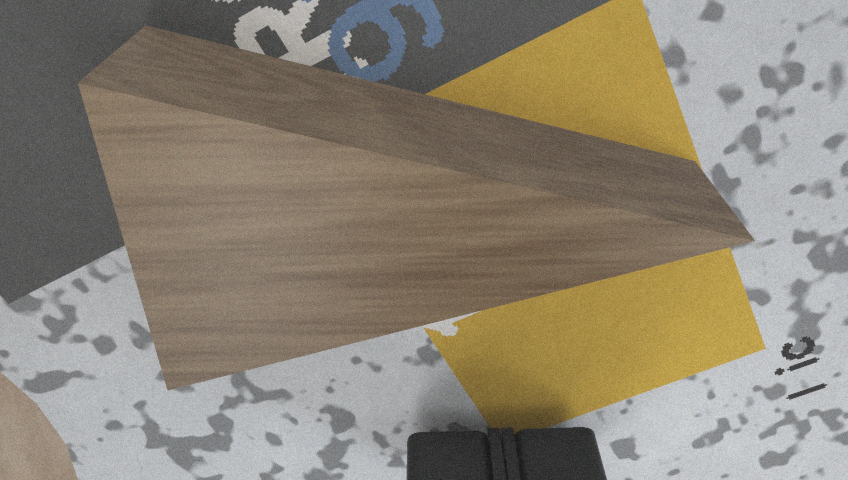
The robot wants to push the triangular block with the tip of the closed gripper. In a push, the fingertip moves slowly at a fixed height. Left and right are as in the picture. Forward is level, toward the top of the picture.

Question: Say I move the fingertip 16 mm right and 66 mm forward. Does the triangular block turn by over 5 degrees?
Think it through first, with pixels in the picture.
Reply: The push goes from [499, 455] to [677, 45].
In the picture, it goes mostly up.
The center of mass is at [344, 207]. Projected to the push's height, it's at [348, 186].
The push's line passes right of the center of mass.
Pushing up, right of the center of mass, turns it counterclockwise.
Answer: Yes.
